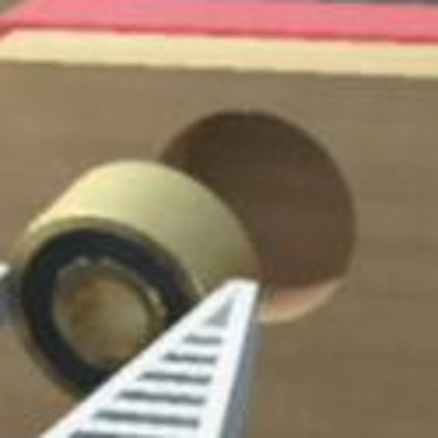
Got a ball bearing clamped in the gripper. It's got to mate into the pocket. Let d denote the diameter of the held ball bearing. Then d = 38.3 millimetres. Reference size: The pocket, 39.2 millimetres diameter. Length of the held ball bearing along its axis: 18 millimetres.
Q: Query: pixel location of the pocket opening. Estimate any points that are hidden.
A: [250, 216]
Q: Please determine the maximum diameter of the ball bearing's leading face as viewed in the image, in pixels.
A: 227 px
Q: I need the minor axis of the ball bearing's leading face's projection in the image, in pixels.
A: 175 px
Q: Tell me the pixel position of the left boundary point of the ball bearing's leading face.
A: [56, 248]
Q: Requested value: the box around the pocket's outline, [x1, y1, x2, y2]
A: [148, 109, 355, 321]
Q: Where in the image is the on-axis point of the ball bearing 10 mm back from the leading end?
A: [129, 294]
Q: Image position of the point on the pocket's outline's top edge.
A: [249, 109]
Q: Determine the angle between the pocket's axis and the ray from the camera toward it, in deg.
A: 27°
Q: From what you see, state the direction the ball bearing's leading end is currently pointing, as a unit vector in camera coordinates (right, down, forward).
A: [0.38, -0.36, 0.85]
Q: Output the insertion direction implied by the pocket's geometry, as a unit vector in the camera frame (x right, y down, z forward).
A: [0.30, -0.19, 0.93]
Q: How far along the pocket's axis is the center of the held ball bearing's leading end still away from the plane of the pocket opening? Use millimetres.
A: 28.7 mm
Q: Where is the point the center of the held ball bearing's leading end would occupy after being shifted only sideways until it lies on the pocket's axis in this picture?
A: [191, 269]
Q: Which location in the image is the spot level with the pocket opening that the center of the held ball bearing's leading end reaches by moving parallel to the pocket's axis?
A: [218, 212]
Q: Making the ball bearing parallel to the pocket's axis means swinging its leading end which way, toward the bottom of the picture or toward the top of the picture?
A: Down
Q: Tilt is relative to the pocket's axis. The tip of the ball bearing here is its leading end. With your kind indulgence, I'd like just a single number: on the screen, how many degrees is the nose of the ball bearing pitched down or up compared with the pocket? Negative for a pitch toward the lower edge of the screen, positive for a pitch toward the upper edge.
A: +10°
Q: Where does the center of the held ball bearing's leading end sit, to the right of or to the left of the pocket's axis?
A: Left
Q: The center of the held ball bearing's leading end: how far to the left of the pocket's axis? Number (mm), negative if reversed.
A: 6.1
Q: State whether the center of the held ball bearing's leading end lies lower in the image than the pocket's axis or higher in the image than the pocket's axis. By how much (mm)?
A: Higher, 0.1 mm
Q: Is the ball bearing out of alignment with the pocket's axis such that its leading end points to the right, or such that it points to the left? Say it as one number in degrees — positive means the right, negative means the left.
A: 5
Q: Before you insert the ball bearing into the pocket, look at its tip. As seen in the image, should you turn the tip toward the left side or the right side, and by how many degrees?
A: The left side, 5 degrees
